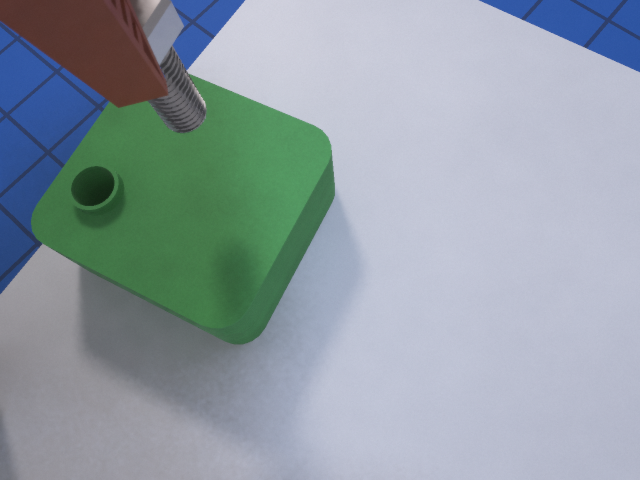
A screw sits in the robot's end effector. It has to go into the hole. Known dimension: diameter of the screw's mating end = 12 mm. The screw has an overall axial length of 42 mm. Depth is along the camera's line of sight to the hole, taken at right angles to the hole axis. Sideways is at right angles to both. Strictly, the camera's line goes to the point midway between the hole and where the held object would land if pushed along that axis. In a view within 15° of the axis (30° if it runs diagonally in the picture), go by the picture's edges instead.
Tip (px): (185, 113)
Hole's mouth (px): (92, 185)
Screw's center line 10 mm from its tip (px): (172, 93)
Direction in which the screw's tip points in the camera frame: [0.08, 0.27, 0.96]
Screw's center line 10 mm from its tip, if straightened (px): (173, 91)
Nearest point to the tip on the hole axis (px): (47, 143)
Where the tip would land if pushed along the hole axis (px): (210, 160)
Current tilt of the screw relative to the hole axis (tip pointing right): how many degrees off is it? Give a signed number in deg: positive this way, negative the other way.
3
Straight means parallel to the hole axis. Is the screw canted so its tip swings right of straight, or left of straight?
Right
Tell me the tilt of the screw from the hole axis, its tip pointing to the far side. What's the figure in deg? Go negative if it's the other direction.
1
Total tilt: 3 degrees
